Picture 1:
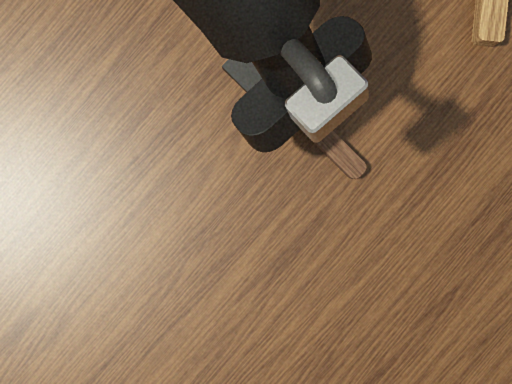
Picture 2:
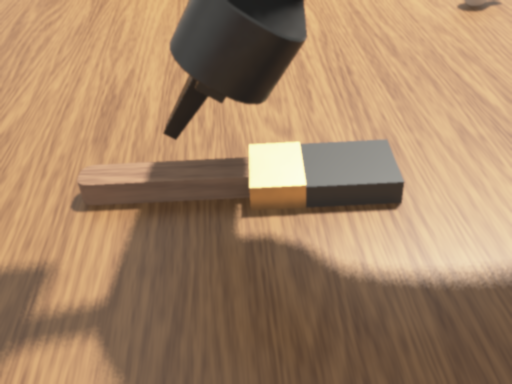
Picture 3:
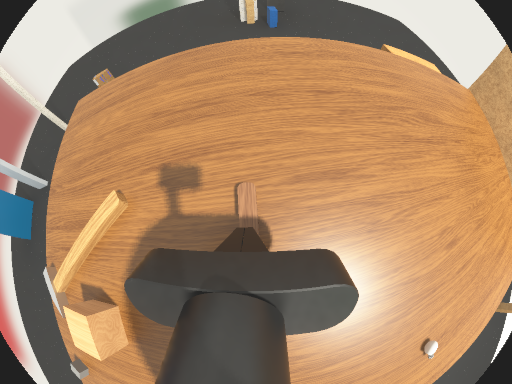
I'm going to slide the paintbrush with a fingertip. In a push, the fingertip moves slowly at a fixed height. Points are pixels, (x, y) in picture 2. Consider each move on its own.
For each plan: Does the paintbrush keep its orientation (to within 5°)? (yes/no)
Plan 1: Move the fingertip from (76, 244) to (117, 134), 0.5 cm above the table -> no
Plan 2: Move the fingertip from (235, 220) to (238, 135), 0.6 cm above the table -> no
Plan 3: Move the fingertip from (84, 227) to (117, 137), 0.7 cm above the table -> no
